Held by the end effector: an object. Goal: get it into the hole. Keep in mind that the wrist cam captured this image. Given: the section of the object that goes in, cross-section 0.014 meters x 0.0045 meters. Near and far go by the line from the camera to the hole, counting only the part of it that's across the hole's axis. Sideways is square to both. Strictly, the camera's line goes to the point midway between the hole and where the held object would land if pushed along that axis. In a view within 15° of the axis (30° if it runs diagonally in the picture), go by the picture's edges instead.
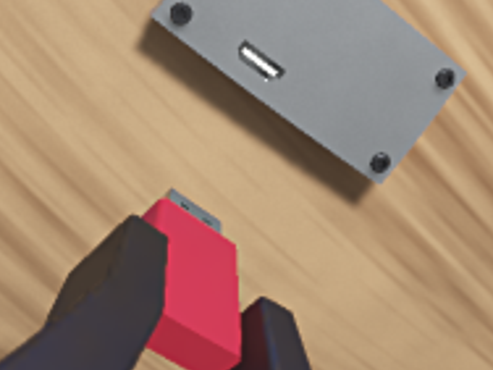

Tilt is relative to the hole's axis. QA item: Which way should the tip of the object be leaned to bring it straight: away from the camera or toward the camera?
The tip should be leaned 4° away from the camera.
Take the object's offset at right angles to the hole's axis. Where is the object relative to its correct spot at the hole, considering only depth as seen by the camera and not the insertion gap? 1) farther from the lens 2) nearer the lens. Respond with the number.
1
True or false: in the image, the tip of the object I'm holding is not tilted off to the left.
True
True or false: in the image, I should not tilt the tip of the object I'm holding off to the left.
False
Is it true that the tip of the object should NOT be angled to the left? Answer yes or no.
no
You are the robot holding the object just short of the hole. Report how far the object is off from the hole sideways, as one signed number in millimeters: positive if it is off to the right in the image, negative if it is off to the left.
-29.4 mm
